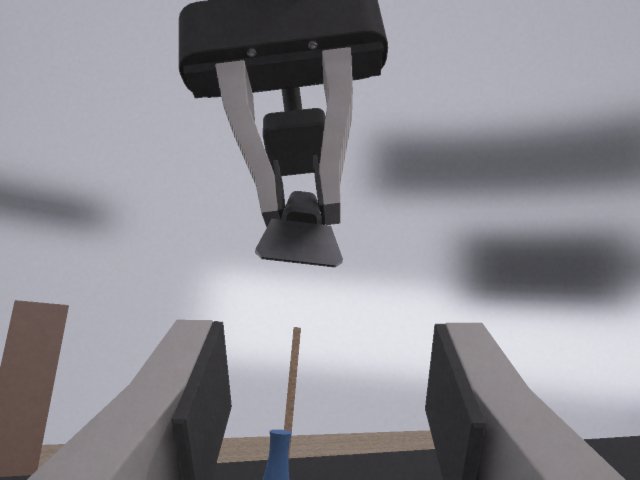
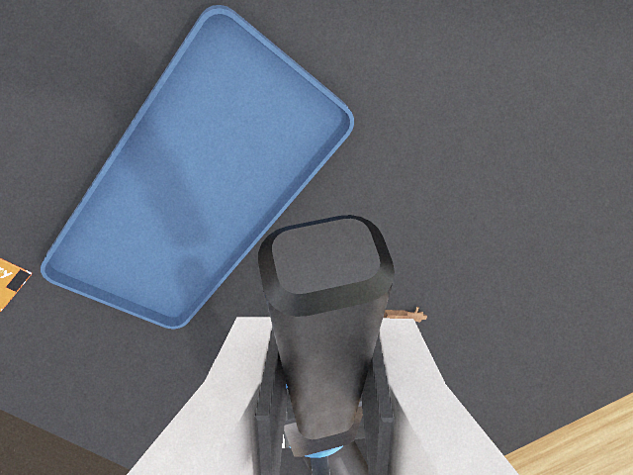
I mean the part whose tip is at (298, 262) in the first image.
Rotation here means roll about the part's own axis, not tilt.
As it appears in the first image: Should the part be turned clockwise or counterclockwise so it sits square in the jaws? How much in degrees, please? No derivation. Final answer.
Counterclockwise, 14 deg
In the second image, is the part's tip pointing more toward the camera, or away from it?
Away
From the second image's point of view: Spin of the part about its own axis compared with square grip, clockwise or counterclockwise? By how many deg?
Counterclockwise, 14 deg
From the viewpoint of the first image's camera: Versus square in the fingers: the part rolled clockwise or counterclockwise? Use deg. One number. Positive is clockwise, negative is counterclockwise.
14
